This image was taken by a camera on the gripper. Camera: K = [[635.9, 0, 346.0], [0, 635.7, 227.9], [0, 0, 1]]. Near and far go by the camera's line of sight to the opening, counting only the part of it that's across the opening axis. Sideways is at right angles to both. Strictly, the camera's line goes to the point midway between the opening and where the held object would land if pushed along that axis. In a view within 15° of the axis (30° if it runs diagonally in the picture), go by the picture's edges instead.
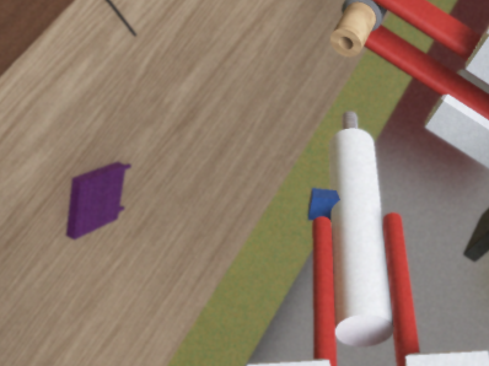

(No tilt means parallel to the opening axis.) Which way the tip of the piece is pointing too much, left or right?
It points too much to the left.
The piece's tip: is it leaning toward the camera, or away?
away
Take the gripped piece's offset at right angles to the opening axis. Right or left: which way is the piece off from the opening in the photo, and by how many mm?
Right, 10.0 mm
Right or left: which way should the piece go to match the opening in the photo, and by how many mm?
Left, 10.0 mm
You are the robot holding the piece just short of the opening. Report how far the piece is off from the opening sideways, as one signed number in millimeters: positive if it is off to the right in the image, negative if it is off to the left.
+10.0 mm
